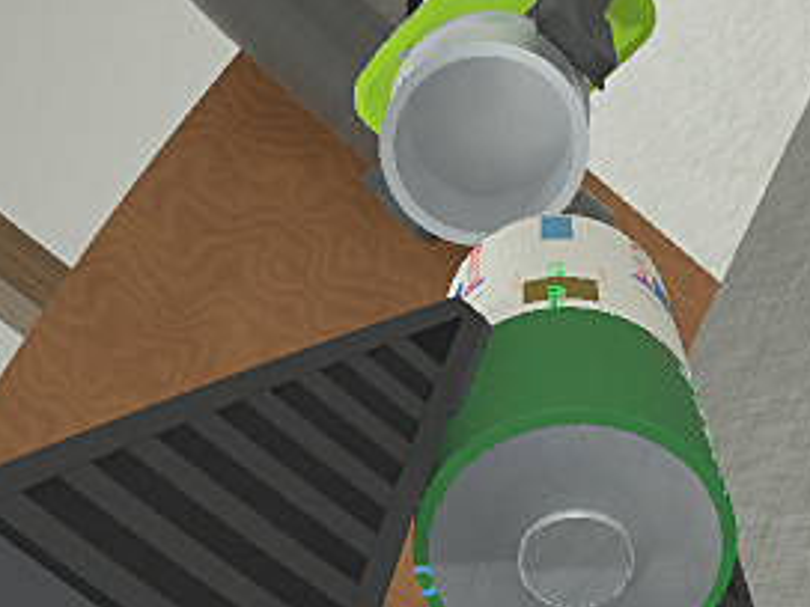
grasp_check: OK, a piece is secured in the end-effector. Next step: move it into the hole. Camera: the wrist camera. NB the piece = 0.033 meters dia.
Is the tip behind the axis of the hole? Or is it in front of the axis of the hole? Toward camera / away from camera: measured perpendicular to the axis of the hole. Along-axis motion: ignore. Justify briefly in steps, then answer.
Tip at (557, 320), hole at (484, 146)
Gap along the axis ≈ 49.0 mm
Pushed straight in, it lands at (549, 218)
Its miss has a component of 71.0 px away from the viewer
Scale that way ≈ 5.23 px/mm
Offset = 71.0 / 5.23 = 13.6 mm
So: Behind
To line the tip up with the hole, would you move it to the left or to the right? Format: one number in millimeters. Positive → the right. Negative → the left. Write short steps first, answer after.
Tip at (557, 320), hole at (484, 146)
Gap along the axis ≈ 49.0 mm
Pushed straight in, it lands at (549, 218)
Its miss has a component of 67.8 px to the right
Scale that way ≈ 5.41 px/mm
Offset = 67.8 / 5.41 = 12.5 mm
So: -12.5
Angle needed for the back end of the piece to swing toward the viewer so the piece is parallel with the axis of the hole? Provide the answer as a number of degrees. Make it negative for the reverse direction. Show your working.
If it were straight, the piece would be seen about 23° from end-on
It's seen about 23° from end-on
Its back end leans 23 - 23 = 0°
So: 0
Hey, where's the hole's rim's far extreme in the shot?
(482, 233)
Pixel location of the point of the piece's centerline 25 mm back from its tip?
(562, 396)
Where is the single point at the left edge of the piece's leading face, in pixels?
(445, 320)
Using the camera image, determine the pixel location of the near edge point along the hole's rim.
(487, 55)
